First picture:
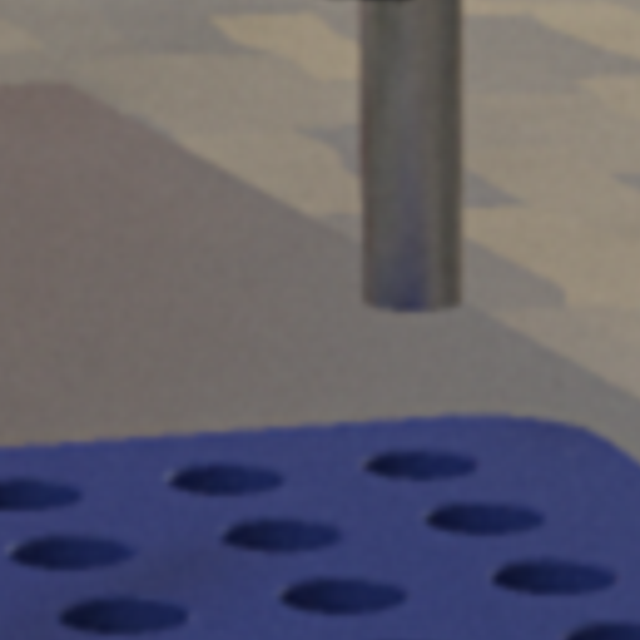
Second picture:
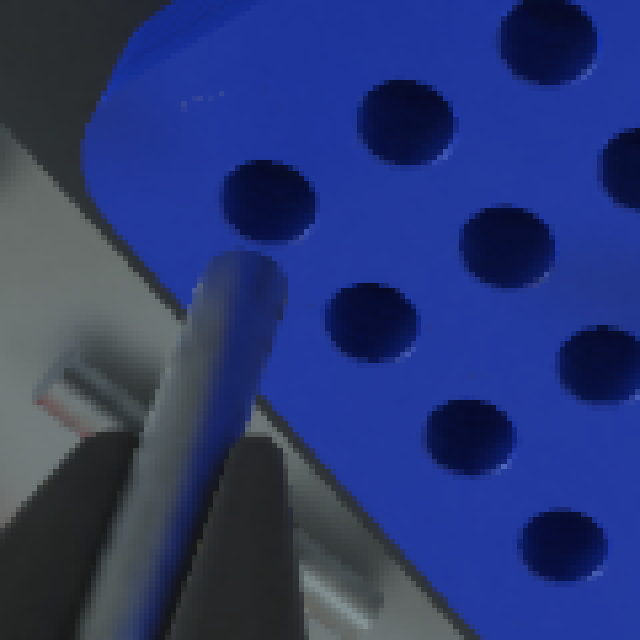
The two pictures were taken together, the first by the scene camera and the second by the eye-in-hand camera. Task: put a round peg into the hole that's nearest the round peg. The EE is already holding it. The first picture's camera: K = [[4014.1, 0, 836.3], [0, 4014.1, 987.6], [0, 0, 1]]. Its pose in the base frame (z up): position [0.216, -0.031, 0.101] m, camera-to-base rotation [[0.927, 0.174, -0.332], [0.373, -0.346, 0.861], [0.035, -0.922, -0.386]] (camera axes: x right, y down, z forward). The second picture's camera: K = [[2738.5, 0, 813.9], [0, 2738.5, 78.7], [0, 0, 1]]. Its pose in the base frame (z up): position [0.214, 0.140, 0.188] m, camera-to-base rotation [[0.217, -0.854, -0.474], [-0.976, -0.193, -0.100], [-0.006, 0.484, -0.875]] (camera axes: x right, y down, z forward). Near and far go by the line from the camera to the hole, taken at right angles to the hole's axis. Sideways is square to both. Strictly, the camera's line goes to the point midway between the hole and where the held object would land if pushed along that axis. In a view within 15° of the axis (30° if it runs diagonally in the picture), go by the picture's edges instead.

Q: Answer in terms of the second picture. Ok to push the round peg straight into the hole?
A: Yes. It's lined up and straight, so guide it straight in.
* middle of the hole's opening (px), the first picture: (419, 463)
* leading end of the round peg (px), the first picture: (412, 300)
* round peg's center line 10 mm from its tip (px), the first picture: (411, 108)
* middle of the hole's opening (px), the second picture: (268, 204)
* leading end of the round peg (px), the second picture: (244, 286)
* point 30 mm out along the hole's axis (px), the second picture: (165, 503)
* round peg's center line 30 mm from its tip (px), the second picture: (130, 617)
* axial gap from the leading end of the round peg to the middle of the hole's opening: 9 mm
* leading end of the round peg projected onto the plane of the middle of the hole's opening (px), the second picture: (271, 208)
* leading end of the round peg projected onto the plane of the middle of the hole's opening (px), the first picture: (413, 464)
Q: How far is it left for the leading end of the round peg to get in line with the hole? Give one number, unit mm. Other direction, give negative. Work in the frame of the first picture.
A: 0
